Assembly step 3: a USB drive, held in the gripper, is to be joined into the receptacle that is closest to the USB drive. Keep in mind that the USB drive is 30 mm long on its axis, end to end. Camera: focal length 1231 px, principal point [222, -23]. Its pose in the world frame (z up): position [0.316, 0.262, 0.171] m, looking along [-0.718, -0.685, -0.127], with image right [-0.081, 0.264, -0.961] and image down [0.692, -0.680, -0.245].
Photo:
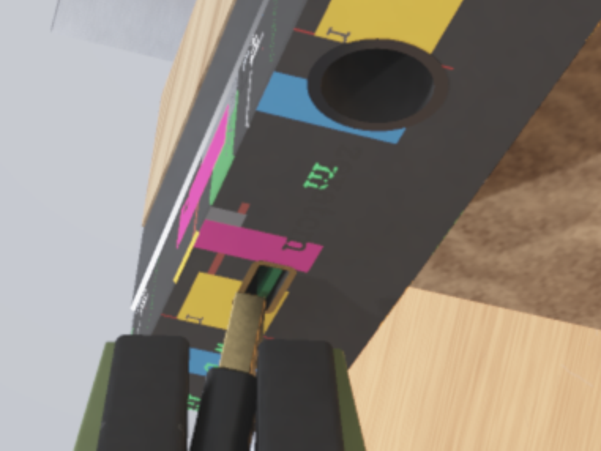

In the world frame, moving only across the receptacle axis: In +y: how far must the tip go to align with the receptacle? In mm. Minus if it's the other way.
-5.6

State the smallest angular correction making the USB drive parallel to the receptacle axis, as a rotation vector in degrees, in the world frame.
[0, 6, 6]

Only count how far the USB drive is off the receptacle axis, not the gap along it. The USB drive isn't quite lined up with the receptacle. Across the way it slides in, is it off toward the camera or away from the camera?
toward

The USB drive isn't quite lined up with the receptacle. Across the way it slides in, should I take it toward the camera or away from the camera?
away

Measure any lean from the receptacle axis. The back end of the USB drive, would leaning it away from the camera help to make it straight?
No

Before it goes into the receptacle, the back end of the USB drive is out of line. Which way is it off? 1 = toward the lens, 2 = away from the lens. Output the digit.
2

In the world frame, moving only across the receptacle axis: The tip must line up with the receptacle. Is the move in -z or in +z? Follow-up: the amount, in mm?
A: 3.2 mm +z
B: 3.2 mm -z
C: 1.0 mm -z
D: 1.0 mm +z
B

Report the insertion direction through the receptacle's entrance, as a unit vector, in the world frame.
[-1.00, 0.00, 0.00]

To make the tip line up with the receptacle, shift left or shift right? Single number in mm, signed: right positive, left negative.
1.7

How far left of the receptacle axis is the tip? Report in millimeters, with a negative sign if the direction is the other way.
1.7

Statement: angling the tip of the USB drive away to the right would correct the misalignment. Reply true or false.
false

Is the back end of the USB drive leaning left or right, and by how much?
Left, 7°

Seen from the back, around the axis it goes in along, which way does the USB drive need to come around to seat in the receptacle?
Clockwise

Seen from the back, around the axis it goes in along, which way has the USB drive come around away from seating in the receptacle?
Counterclockwise
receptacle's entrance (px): [263, 287]
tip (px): [250, 313]
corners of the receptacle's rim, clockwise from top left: [259, 263], [290, 270], [267, 310], [237, 304]
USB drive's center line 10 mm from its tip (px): [236, 376]
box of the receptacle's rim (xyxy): [237, 263, 290, 310]
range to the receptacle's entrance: 19.9 cm
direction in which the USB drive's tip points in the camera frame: [0.21, -0.73, 0.65]
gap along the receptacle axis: 8.4 mm
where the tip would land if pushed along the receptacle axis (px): [253, 264]
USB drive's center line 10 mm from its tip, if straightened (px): [245, 375]
